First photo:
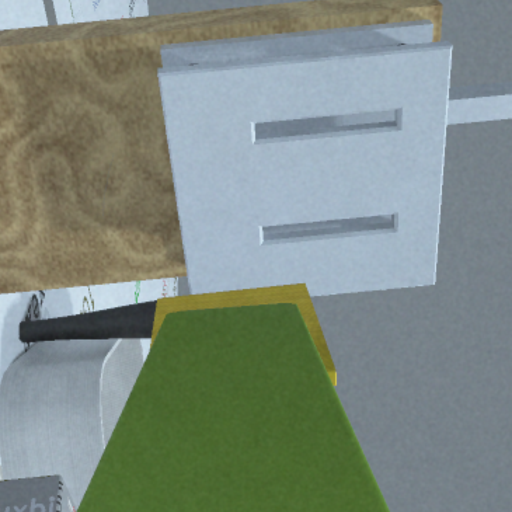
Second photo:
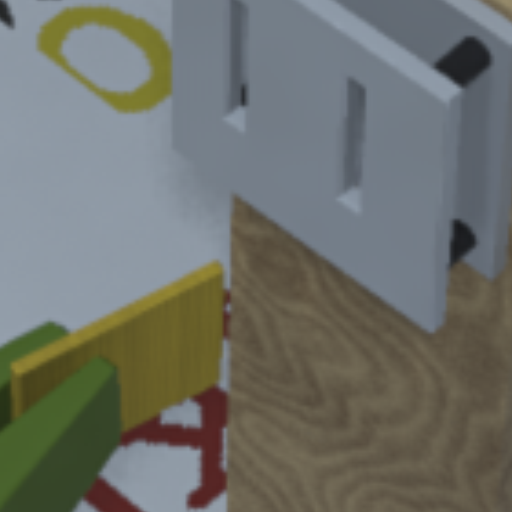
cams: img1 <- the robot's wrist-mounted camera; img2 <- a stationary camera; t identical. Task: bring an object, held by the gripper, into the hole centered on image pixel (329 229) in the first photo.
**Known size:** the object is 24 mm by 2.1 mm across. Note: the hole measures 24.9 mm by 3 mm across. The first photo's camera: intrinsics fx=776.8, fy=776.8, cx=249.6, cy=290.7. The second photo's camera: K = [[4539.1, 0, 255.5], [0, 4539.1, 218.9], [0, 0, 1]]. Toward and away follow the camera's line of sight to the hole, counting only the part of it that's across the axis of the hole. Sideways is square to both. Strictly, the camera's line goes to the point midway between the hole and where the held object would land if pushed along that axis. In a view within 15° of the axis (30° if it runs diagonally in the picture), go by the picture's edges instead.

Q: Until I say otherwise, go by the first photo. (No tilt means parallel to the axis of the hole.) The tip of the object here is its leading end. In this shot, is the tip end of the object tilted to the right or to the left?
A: It's tilted to the left.
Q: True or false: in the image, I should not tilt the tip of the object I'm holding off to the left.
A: True
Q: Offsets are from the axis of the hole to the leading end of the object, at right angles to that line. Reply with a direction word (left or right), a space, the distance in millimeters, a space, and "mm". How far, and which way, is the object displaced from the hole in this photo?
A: left 19 mm
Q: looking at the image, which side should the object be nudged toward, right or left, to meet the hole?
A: right
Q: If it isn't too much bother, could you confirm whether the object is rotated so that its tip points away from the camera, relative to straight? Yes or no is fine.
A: Yes
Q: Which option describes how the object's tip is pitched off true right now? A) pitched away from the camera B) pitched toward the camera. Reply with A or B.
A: A
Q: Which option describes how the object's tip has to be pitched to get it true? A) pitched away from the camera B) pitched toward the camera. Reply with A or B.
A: B
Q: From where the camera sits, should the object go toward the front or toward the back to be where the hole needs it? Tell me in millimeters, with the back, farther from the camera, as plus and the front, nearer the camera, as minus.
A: +4 mm
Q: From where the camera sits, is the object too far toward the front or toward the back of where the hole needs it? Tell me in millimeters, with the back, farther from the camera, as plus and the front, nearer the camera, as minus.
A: -4 mm
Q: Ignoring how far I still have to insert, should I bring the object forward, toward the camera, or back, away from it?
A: I should bring it back.
